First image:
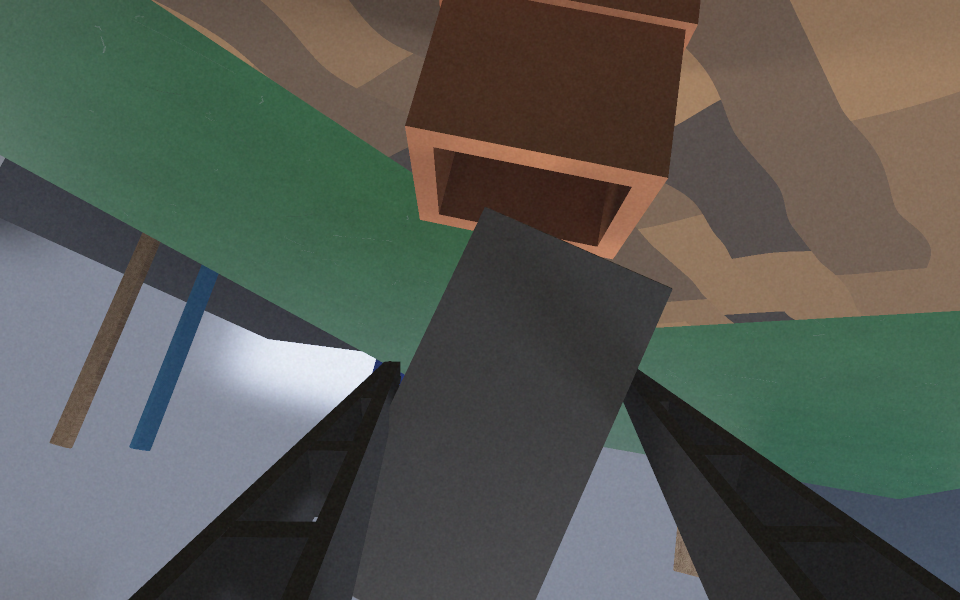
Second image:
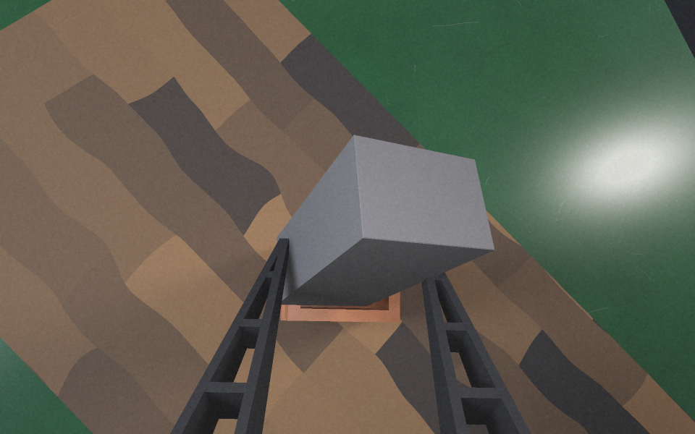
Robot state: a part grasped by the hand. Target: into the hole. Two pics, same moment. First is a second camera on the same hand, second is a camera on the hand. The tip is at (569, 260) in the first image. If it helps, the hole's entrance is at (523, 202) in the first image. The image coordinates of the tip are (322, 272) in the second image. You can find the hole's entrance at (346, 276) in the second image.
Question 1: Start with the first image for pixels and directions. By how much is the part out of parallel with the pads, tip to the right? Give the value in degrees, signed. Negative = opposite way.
24
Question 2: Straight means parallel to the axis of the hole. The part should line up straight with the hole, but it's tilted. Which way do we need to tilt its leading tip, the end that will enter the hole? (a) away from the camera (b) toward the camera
a
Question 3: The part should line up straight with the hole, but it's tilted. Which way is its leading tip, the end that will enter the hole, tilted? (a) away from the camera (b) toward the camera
b
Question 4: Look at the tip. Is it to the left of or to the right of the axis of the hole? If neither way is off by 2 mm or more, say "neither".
right
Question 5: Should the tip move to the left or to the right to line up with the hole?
left
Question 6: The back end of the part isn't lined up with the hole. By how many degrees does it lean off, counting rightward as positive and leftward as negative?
-14°
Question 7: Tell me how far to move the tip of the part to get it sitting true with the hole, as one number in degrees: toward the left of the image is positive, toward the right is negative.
14°
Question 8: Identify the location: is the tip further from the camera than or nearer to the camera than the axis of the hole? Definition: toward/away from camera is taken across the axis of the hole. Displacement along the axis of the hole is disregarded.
further
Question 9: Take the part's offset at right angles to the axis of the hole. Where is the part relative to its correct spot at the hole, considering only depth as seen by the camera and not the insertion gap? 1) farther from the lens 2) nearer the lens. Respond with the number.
1
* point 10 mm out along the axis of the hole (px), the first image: (516, 238)
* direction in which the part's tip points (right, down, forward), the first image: [0.43, -0.90, 0.08]
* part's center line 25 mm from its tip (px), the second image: (343, 256)
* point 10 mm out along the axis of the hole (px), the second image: (350, 275)
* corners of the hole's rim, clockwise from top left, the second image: (303, 242), (388, 246), (388, 310), (300, 308)
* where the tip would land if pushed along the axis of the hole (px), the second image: (319, 273)
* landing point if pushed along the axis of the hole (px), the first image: (577, 214)
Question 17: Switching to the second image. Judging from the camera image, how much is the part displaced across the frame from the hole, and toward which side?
13.7 mm toward the left
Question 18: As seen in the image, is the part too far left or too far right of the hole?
Too far left
